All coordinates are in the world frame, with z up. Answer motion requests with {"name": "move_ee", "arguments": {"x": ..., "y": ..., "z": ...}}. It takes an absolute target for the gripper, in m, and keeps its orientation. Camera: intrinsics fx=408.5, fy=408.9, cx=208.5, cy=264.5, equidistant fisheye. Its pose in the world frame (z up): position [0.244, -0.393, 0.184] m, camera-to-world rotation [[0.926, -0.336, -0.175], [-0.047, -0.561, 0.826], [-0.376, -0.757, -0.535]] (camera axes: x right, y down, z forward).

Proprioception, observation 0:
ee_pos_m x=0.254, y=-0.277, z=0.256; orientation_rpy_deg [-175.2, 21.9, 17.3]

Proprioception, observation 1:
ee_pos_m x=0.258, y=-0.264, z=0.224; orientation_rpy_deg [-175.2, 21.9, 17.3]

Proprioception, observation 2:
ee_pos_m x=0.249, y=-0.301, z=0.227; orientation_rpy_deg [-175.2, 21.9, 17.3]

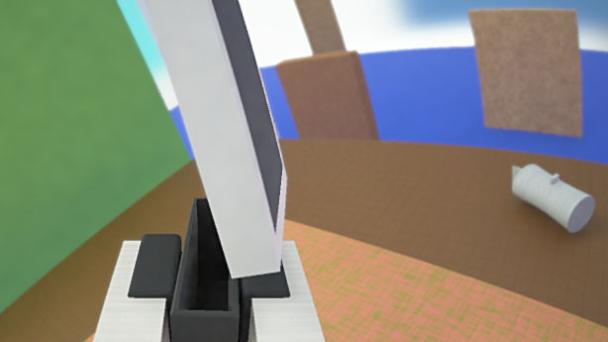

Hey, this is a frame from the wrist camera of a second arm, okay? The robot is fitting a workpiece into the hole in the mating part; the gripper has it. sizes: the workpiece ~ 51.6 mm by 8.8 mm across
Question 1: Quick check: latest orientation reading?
[-175.2, 21.9, 17.3]
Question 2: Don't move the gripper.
{"name": "move_ee", "arguments": {"x": 0.249, "y": -0.301, "z": 0.227}}
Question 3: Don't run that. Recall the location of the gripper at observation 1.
x=0.258, y=-0.264, z=0.224
